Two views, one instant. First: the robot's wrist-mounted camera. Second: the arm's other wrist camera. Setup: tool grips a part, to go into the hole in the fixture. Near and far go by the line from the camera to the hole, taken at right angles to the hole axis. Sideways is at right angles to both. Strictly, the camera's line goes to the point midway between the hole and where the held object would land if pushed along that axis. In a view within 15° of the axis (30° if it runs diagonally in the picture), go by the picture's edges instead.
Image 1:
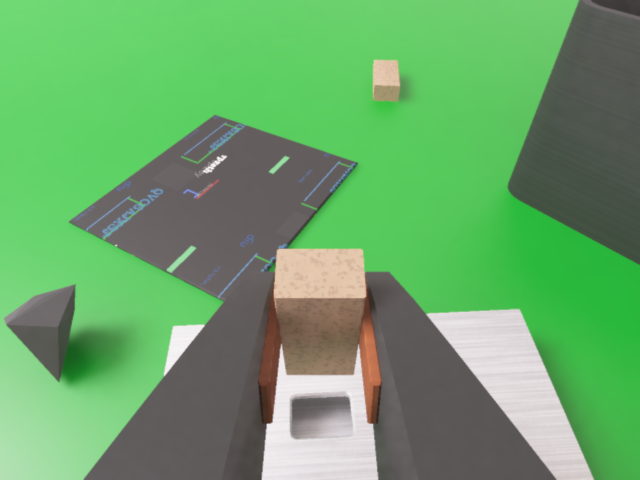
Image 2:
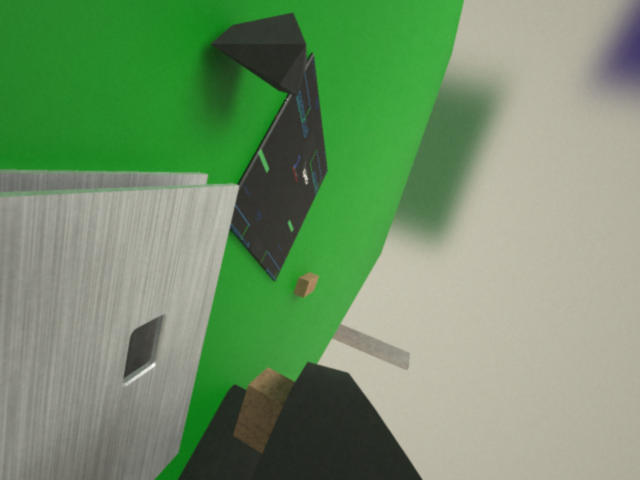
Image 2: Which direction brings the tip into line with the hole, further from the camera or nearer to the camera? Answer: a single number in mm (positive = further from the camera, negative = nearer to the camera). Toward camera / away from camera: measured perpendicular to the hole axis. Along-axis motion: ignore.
0.3

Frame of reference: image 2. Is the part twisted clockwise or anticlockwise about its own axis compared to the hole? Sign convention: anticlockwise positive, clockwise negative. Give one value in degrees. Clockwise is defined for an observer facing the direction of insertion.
-3

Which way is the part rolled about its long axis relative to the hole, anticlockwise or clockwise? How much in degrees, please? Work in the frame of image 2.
clockwise, 3°

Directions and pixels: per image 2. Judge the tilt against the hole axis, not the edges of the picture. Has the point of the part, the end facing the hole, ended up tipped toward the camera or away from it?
Away from it

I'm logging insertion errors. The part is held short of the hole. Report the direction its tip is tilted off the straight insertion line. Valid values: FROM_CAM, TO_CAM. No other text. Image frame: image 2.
FROM_CAM
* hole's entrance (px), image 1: (321, 414)
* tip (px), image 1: (320, 354)
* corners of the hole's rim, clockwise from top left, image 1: (291, 395), (349, 392), (354, 434), (291, 438)
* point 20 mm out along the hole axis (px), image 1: (322, 374)
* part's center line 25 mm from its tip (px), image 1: (319, 281)
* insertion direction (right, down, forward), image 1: [0.00, 0.69, 0.73]
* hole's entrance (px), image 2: (145, 349)
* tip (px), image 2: (251, 400)
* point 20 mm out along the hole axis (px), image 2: (219, 386)
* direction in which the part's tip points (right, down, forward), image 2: [-0.89, -0.34, 0.30]
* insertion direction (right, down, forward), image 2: [-0.92, -0.34, 0.22]
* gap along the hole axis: 27.9 mm
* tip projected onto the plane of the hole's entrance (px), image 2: (145, 347)
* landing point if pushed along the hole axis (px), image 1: (320, 414)
